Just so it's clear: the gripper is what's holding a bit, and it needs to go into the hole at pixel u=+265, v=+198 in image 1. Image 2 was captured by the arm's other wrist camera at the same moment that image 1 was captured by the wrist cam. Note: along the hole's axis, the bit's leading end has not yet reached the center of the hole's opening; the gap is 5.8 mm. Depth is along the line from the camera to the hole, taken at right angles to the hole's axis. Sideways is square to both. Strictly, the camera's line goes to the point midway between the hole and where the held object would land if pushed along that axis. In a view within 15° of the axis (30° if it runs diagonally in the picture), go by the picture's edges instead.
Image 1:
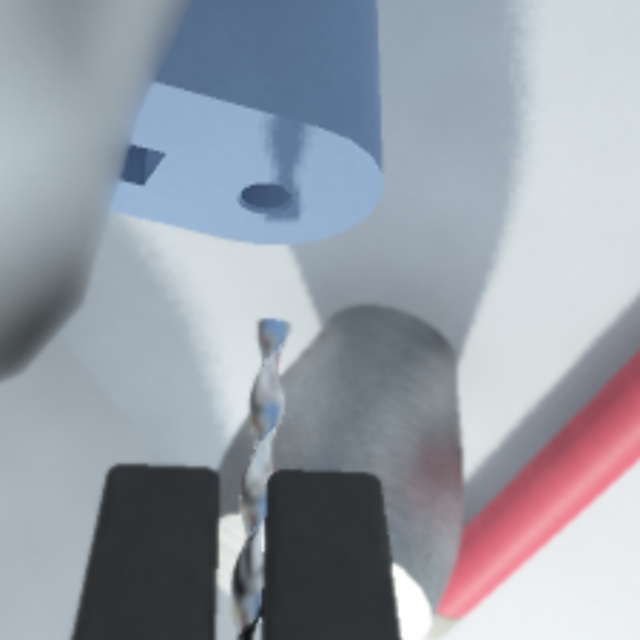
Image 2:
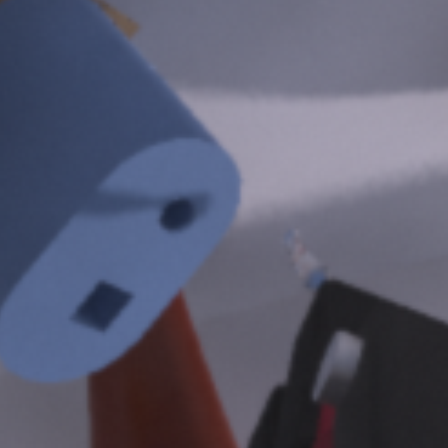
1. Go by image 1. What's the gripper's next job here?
Tilt the bit's back end 3.8° right and 3.0° to the far side, pivoting on its leading end. Move the bit 1 mm left and 12 mm to the near side. Then push it straight in.
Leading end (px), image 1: (274, 323)
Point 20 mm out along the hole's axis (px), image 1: (260, 415)
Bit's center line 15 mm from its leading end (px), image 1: (260, 478)
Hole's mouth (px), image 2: (177, 216)
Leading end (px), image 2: (289, 237)
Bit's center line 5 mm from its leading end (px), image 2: (308, 265)
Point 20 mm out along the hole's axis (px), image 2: (263, 328)
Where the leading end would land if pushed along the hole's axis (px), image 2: (265, 209)
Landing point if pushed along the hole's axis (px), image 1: (276, 266)
